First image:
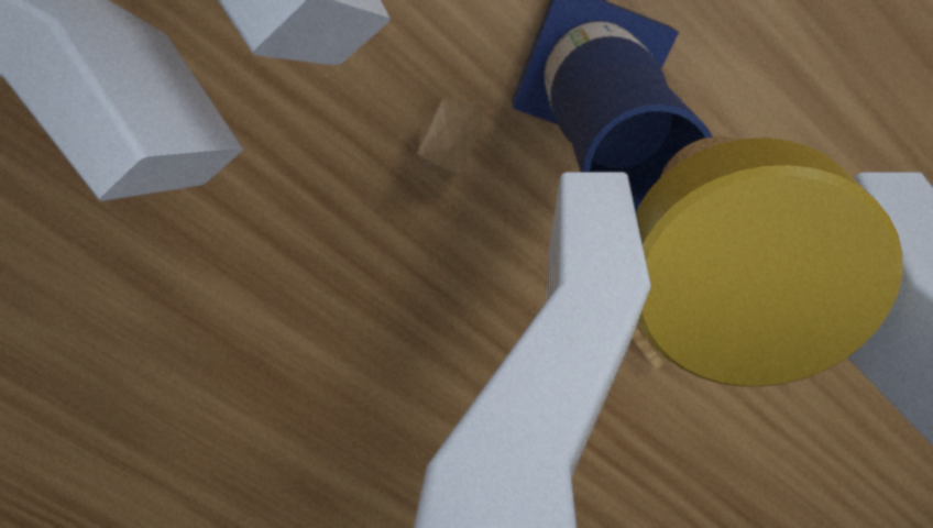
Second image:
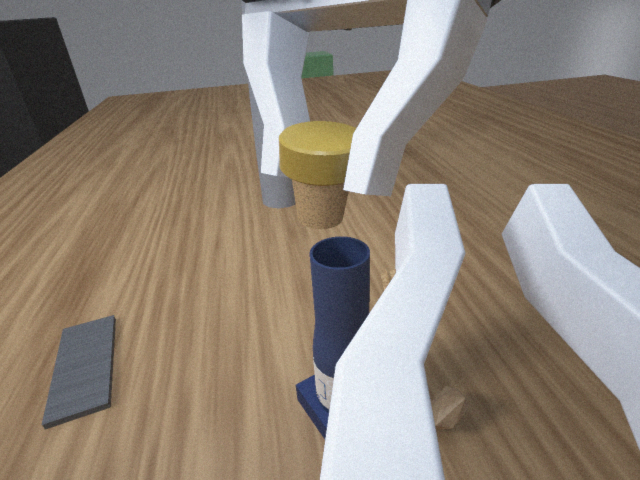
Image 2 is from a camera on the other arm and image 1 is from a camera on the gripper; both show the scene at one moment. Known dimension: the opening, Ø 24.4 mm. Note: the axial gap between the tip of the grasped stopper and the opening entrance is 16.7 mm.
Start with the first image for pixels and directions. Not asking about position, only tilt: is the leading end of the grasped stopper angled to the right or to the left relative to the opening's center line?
Right

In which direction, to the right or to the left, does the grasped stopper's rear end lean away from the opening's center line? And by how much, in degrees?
6° left

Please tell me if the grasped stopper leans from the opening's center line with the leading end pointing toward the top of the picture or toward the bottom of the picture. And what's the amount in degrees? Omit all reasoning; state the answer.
0°

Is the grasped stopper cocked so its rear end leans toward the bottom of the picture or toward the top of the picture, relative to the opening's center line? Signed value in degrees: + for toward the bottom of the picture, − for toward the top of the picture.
0

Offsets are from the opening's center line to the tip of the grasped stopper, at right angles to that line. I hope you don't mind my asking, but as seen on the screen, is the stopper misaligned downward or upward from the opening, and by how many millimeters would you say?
Upward, 2.5 mm

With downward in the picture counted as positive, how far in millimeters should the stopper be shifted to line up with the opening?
+2.5 mm
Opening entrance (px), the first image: (650, 170)
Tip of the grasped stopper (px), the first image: (714, 189)
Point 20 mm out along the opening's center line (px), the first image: (672, 208)
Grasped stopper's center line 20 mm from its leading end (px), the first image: (737, 236)
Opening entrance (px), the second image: (339, 251)
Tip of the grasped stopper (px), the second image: (320, 216)
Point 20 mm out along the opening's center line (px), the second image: (338, 211)
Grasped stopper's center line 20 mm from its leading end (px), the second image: (321, 174)
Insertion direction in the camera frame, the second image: [0.06, 0.85, 0.52]
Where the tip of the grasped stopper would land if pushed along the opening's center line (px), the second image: (322, 249)
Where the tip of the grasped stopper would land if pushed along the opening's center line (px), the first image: (690, 158)

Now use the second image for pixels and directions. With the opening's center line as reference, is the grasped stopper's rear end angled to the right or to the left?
Right

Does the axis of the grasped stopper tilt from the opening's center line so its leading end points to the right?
No
